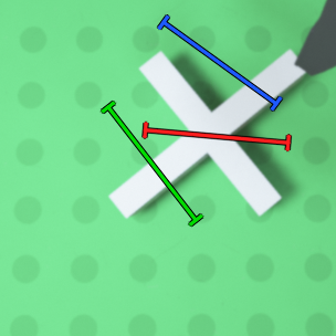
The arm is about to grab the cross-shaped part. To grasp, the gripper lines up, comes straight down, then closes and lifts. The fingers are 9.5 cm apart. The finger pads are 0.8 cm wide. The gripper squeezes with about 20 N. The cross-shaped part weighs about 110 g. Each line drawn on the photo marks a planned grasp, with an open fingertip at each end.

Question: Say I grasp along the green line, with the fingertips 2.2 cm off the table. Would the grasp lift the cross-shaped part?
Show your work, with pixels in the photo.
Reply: Open fingertips: [108, 107] and [195, 220]
Way in: clear.
The fingers overlap it by 0.5 cm from their tips.
Width at the pads: 1.8 cm
Once gripped, the pads press on it head-on.
Weight: about 110 g
Center of mass: [210, 134], 4.2 cm horizontally from the middle of where it's gripped
The pads can hold that.
Answer: Yes.
